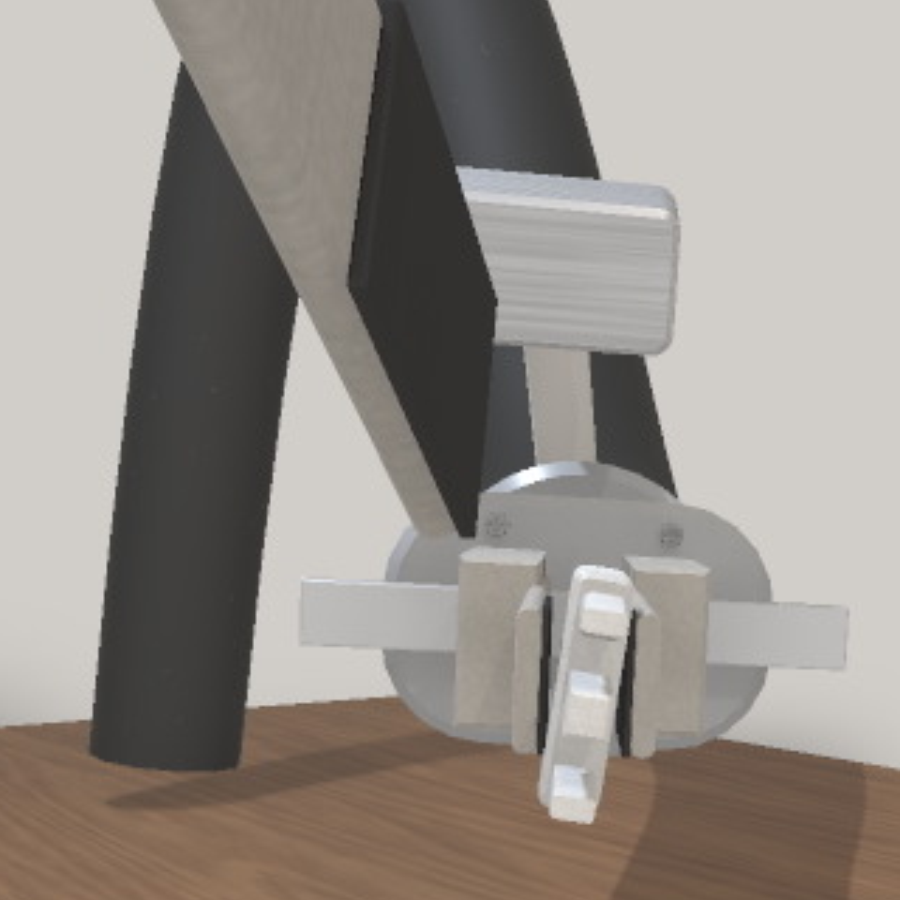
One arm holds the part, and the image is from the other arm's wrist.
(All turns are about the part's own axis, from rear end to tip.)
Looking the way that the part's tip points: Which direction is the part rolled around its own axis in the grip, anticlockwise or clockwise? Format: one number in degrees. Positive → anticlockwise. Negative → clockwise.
7
